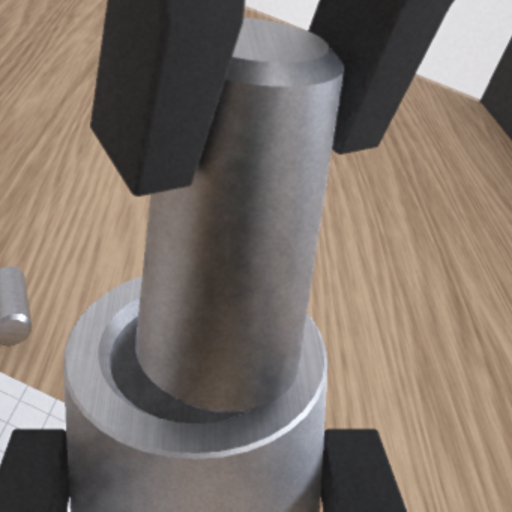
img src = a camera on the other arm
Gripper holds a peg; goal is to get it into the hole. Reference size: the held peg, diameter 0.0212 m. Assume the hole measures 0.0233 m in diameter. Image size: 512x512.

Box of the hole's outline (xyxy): [109, 291, 280, 412]
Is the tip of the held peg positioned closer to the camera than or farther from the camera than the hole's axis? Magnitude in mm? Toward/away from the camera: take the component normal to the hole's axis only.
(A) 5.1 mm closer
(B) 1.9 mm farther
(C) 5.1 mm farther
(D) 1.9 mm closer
A
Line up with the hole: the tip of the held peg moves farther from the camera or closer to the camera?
Farther
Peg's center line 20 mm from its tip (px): (233, 223)
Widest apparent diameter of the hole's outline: 171 px
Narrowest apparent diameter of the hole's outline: 121 px
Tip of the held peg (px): (215, 362)
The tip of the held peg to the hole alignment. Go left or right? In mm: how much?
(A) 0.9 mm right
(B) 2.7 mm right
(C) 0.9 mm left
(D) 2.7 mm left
D
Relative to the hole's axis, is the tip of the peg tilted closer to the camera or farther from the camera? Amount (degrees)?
3° closer
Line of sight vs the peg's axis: 52°
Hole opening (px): (195, 346)
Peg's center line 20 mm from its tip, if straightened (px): (216, 226)
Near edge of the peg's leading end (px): (216, 412)
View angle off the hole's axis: 50°
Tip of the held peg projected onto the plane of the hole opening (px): (215, 374)
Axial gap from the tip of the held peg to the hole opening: 1.8 mm
